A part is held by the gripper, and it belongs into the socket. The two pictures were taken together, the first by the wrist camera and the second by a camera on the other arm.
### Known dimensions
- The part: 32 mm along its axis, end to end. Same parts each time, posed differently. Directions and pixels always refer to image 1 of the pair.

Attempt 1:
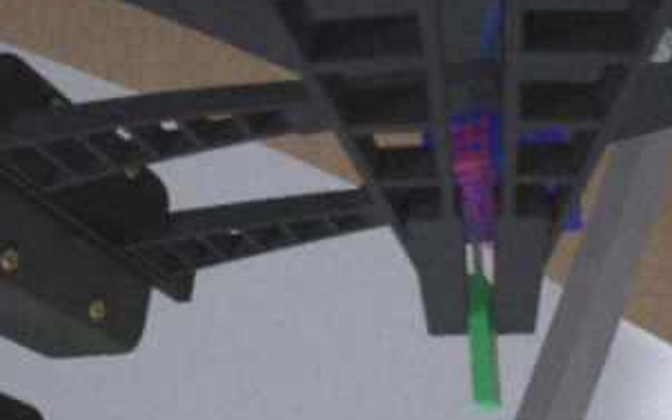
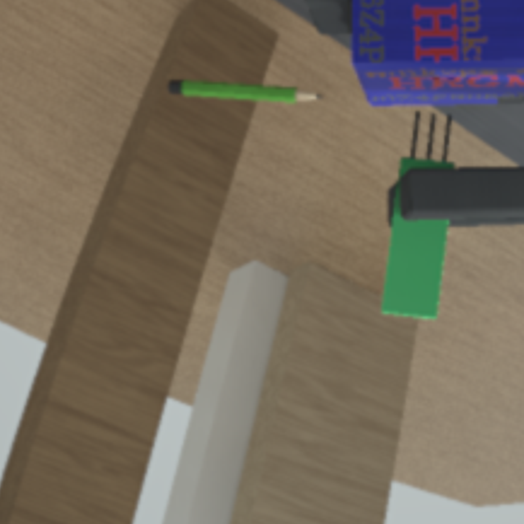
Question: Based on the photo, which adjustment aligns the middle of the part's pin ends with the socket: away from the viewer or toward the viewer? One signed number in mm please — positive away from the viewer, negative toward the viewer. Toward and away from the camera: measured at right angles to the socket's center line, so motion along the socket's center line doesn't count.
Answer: -3.1

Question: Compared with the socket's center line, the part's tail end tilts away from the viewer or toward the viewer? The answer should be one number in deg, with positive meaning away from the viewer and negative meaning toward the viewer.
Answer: 7.1

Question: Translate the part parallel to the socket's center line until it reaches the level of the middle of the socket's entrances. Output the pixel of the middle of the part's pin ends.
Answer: (475, 215)

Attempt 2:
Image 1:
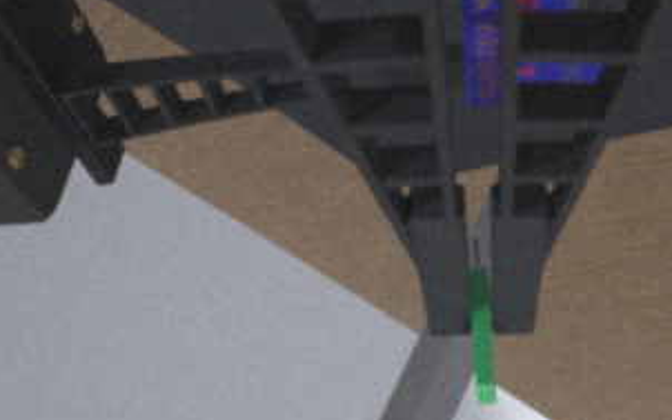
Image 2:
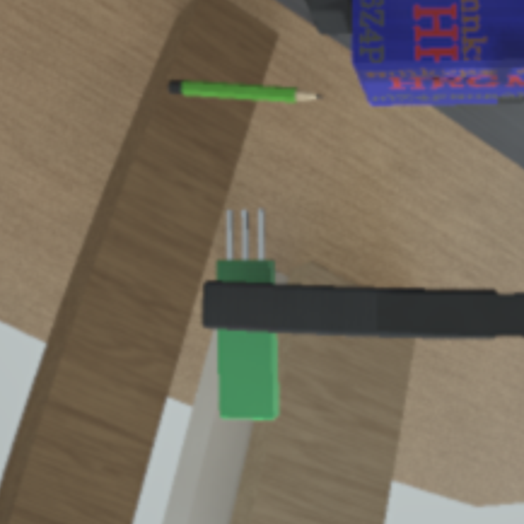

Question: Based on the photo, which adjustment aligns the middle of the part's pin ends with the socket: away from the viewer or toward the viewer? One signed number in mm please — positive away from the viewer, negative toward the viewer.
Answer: -32.0

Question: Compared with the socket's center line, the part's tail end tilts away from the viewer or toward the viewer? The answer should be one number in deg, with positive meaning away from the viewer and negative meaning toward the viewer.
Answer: -1.2

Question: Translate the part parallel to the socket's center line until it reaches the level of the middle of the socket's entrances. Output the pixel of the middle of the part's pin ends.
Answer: (473, 158)
